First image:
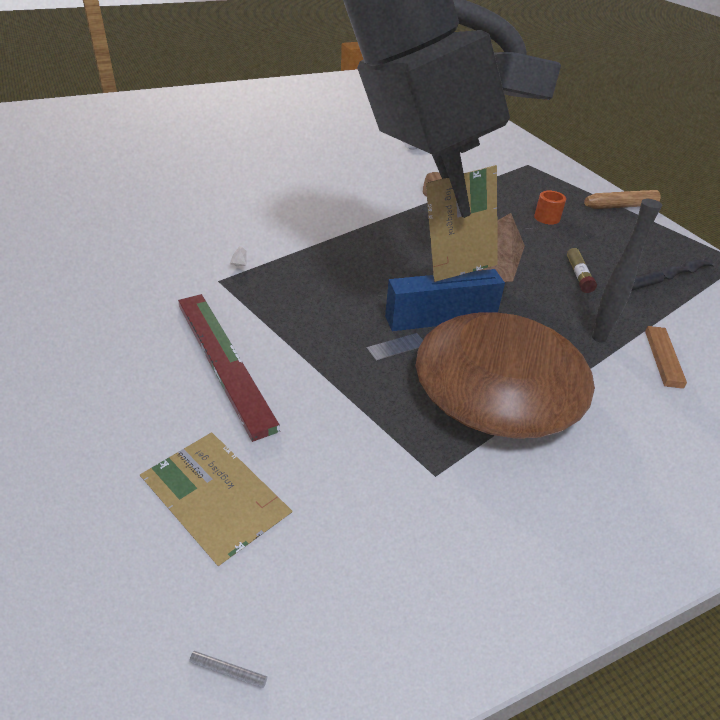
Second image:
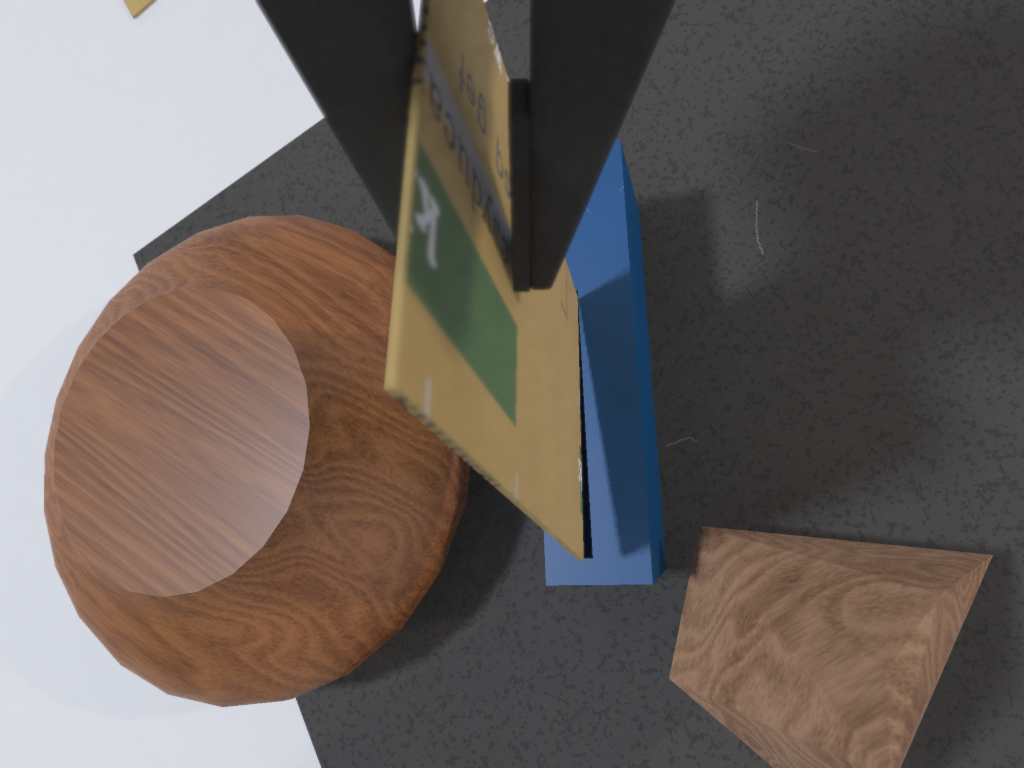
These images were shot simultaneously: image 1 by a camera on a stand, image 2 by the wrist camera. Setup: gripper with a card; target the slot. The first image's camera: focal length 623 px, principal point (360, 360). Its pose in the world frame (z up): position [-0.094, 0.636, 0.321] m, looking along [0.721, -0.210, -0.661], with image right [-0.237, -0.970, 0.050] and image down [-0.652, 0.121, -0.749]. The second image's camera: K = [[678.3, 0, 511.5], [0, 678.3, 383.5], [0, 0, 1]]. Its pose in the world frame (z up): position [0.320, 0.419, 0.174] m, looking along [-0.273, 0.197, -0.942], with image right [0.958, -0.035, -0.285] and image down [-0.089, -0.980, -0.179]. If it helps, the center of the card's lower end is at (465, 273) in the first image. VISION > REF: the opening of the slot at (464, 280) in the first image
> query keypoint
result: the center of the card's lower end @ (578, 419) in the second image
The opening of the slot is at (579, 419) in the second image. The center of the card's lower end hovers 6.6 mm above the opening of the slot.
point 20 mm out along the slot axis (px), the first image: (468, 259)
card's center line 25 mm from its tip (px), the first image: (464, 246)
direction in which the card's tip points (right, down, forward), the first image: [0.15, 0.74, 0.65]
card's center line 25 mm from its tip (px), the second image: (554, 369)
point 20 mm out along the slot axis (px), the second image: (558, 405)
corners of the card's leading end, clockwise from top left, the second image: (573, 303), (577, 303), (583, 553), (578, 553)
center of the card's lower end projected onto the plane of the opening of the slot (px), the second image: (584, 423)
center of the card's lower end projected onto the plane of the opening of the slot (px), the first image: (464, 280)
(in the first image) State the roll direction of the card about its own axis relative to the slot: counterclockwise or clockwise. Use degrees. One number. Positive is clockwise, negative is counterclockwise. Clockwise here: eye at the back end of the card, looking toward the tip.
0
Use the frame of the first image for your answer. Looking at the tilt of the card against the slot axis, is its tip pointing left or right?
right
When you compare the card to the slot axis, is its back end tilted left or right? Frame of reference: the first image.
left
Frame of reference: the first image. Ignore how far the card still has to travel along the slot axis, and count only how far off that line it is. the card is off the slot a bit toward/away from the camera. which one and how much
away, 1 mm
